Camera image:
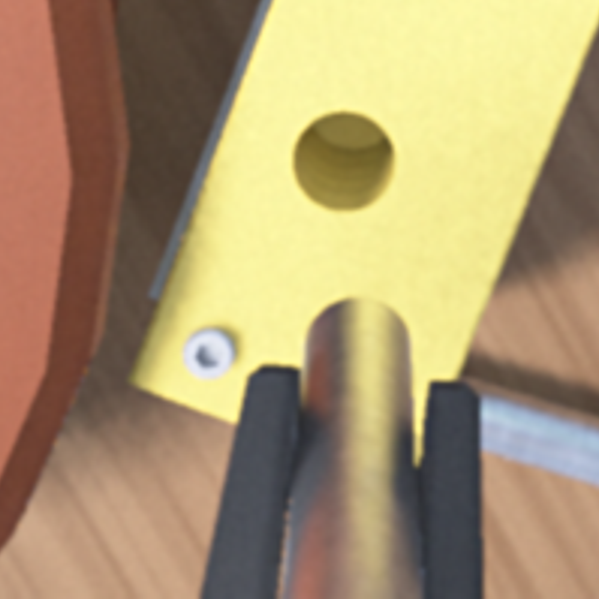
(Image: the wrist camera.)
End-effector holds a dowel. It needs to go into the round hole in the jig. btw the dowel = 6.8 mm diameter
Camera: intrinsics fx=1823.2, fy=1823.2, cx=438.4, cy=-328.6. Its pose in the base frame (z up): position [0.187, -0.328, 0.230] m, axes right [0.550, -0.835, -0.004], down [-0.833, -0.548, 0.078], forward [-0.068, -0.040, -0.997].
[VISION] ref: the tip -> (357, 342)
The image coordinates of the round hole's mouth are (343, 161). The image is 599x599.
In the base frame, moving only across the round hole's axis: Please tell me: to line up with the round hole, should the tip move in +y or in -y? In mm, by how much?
1.2 mm +y

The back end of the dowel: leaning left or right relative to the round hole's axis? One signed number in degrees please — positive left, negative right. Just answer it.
-2

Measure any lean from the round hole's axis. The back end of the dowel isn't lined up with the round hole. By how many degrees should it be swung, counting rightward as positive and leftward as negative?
-2°

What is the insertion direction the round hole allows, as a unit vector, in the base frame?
[0.00, 0.00, -1.00]

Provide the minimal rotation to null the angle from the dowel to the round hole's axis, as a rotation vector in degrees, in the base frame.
[-3, 0, 0]

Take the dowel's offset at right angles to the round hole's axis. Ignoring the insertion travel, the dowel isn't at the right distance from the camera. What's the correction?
Move it farther from the camera.

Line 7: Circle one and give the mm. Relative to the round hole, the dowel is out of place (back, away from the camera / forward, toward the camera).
Forward, toward the camera, 3.0 mm
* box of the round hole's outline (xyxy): [291, 110, 396, 212]
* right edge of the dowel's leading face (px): (398, 347)
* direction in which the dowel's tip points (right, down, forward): [-0.04, -0.10, 0.99]
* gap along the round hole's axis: 39.9 mm
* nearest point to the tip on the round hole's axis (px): (308, 383)
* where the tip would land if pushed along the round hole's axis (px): (380, 131)
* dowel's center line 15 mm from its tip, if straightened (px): (344, 465)
